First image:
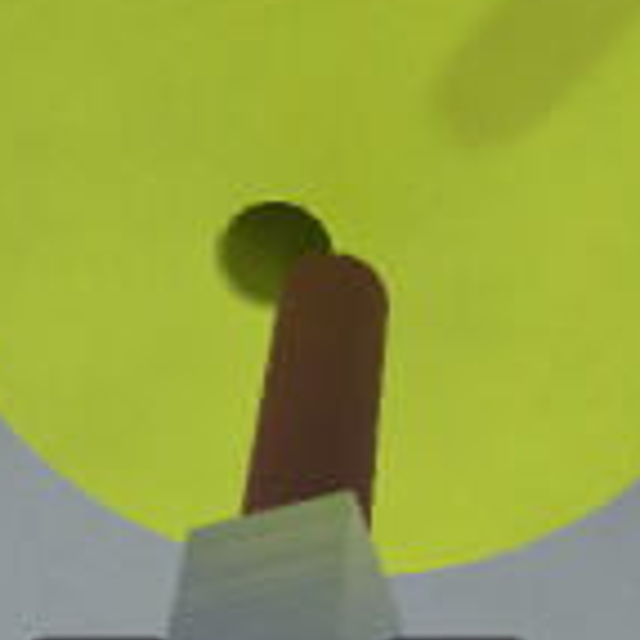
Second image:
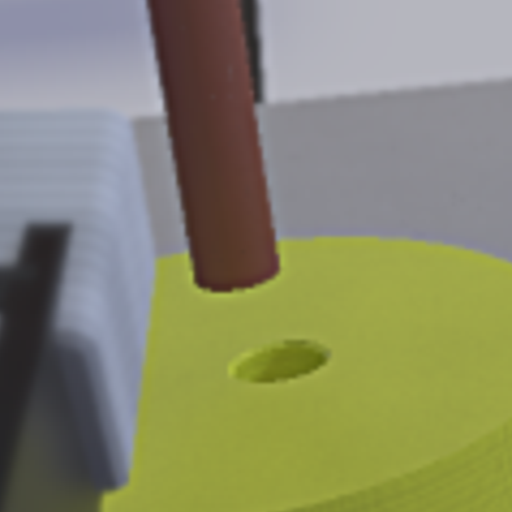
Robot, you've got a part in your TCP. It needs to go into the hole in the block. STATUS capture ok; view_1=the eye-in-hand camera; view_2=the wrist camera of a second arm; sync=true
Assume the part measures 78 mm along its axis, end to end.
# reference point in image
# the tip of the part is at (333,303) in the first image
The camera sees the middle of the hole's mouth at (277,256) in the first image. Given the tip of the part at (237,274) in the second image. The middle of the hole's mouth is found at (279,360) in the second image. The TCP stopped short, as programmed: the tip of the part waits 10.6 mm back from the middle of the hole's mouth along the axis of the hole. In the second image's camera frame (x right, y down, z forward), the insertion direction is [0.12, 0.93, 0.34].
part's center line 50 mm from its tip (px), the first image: (298,574)

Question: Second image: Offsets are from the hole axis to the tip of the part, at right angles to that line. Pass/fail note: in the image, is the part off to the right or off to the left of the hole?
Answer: Off to the left

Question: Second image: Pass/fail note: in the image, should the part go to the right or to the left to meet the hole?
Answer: To the right
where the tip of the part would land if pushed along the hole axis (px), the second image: (250,349)
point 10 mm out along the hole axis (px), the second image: (267,289)
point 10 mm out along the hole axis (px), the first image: (270,299)
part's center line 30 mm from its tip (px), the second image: (200,53)
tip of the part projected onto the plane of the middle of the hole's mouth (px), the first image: (337,256)

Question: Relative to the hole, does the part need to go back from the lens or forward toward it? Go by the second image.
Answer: Forward toward the lens, 6 mm.

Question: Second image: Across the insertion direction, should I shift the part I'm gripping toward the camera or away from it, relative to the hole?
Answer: I should shift it toward the camera.
